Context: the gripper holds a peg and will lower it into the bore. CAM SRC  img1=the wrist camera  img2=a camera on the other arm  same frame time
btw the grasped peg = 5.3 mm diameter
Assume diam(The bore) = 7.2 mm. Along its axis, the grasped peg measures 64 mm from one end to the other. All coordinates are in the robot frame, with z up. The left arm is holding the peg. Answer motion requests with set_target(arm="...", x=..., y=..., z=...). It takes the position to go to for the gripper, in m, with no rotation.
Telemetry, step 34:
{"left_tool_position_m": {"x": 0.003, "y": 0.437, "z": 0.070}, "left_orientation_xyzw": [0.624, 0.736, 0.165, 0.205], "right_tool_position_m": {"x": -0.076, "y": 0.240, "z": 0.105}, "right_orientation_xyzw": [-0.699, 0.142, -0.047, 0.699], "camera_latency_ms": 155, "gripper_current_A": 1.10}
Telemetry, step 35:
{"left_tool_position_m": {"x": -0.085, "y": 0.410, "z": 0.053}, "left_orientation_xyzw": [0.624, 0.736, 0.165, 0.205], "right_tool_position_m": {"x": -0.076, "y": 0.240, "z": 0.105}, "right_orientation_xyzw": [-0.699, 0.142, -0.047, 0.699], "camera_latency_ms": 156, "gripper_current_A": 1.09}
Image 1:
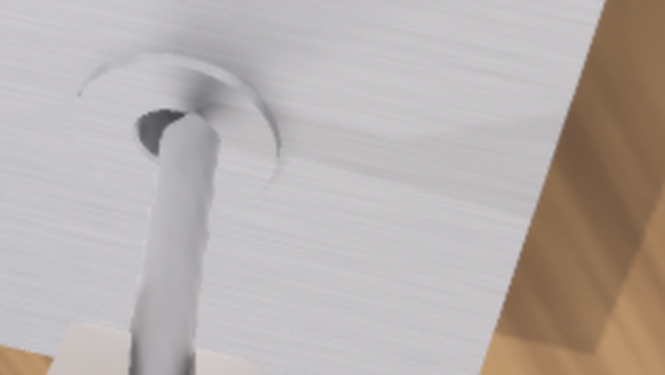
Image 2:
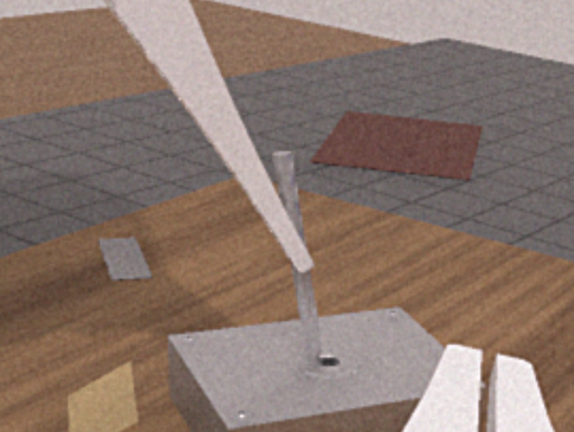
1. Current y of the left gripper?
0.410
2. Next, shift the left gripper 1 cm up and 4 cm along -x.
set_target(arm="left", x=-0.125, y=0.410, z=0.063)
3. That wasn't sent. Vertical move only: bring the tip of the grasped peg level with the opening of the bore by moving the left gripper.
set_target(arm="left", x=-0.085, y=0.410, z=0.053)
